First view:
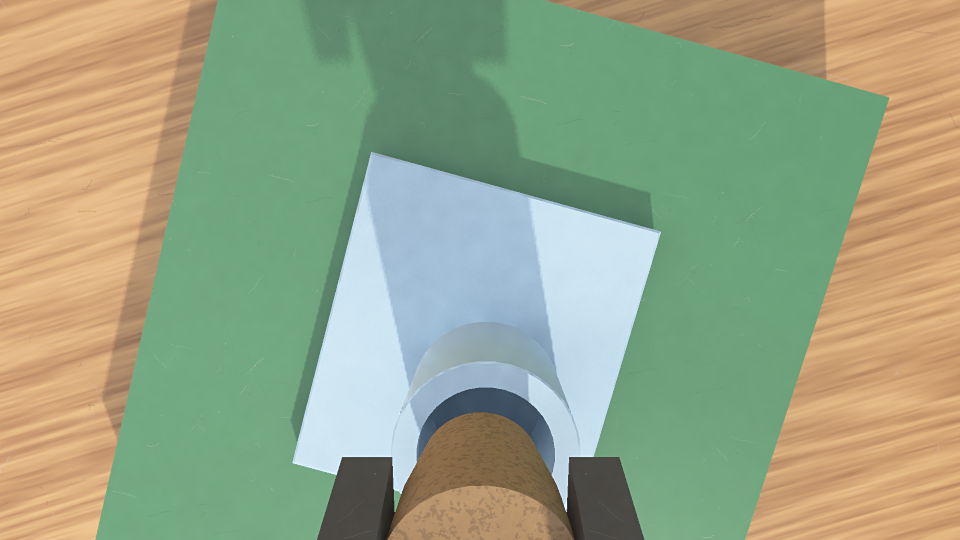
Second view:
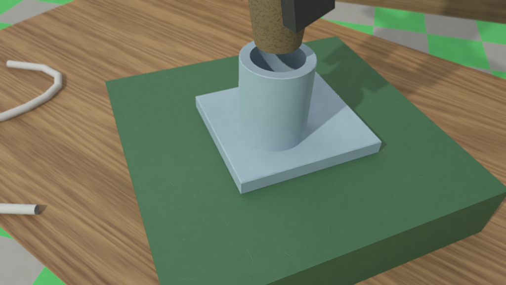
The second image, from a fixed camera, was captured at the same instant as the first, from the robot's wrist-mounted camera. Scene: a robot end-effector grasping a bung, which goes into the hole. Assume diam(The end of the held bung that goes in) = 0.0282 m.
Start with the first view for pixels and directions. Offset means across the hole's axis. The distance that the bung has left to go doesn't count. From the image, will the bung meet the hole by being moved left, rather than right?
No
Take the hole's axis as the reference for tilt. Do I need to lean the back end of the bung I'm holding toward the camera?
Yes.
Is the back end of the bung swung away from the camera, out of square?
Yes
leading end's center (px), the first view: [480, 469]
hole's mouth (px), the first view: [485, 455]
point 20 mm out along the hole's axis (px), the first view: [485, 492]
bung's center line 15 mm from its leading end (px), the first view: [480, 504]
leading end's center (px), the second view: [278, 40]
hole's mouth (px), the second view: [278, 56]
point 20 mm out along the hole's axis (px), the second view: [281, 18]
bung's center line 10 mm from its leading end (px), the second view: [278, 22]
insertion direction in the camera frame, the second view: [-0.03, 0.73, 0.68]
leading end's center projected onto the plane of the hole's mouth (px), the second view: [276, 55]
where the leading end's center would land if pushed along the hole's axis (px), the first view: [480, 455]
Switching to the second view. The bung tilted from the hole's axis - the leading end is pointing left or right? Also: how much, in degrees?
2° right
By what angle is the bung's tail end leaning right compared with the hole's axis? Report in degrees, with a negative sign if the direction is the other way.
-2
